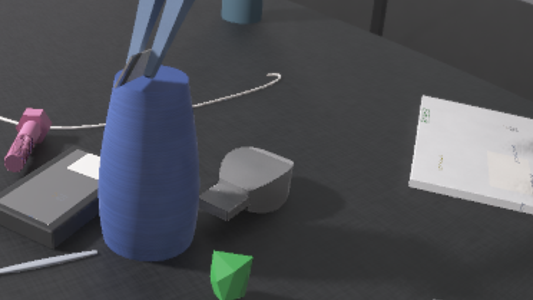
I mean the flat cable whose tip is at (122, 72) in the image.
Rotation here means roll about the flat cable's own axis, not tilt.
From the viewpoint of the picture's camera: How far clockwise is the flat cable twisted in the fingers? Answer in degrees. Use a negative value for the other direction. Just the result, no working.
26
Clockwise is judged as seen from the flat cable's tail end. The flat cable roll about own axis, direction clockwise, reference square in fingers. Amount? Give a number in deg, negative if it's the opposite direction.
-26
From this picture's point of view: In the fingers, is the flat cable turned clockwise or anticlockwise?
clockwise
